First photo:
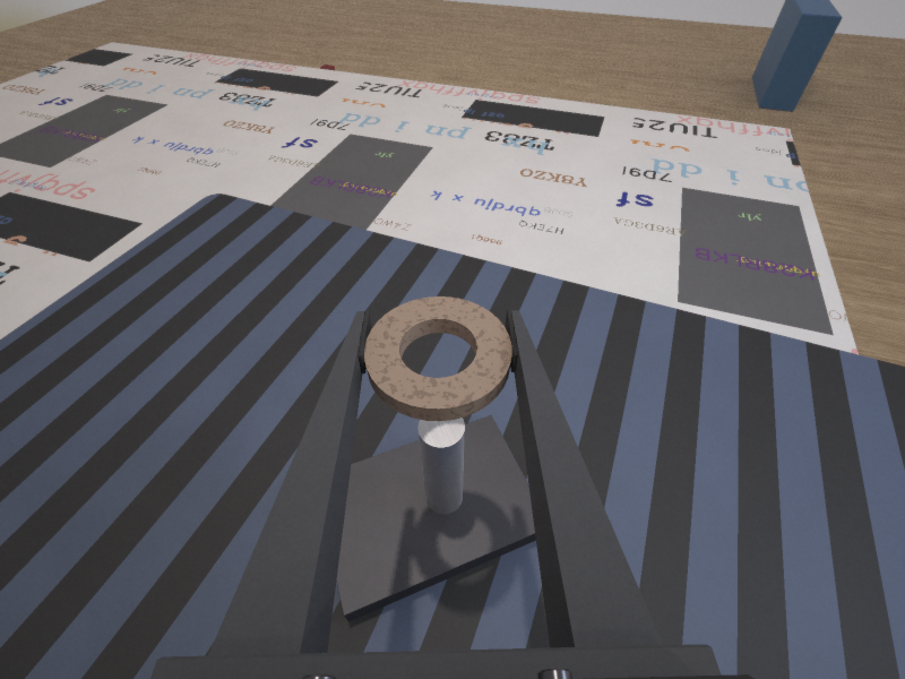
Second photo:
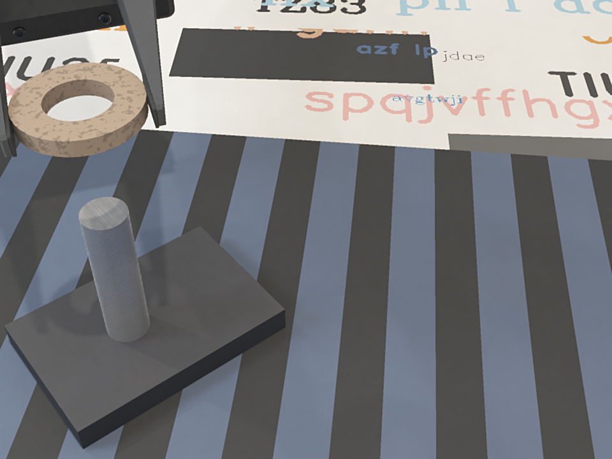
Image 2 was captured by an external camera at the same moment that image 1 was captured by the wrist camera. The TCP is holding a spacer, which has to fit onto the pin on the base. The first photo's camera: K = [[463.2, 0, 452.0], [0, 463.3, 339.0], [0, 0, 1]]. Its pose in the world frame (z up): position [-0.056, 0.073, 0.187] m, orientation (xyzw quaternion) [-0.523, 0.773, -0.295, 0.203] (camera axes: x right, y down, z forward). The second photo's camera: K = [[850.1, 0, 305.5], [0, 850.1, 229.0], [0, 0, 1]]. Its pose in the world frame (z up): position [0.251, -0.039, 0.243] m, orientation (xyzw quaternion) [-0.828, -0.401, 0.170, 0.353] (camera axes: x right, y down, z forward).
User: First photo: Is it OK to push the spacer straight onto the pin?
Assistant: Not yet. Move the spacer 2.0 mm further from the camera. Then guide it straight on.
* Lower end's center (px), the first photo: (438, 360)
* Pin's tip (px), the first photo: (441, 426)
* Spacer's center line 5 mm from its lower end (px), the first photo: (438, 349)
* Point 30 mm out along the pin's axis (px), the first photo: (439, 377)
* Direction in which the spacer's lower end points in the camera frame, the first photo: [0.00, 0.67, 0.74]
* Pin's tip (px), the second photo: (103, 213)
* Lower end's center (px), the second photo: (81, 116)
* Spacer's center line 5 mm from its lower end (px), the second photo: (78, 103)
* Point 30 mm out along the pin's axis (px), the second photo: (88, 147)
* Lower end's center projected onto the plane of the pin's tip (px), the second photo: (102, 209)
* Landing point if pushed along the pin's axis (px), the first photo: (441, 431)
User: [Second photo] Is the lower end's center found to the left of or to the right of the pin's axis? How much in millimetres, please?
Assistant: 0.1 mm left
